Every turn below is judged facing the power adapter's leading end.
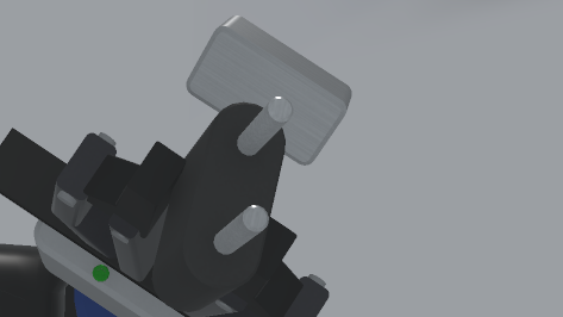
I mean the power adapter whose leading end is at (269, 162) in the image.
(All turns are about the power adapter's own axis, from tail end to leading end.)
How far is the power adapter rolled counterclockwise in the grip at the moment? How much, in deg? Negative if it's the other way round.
+19
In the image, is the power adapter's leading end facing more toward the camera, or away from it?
Toward
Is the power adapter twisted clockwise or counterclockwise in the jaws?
Counterclockwise
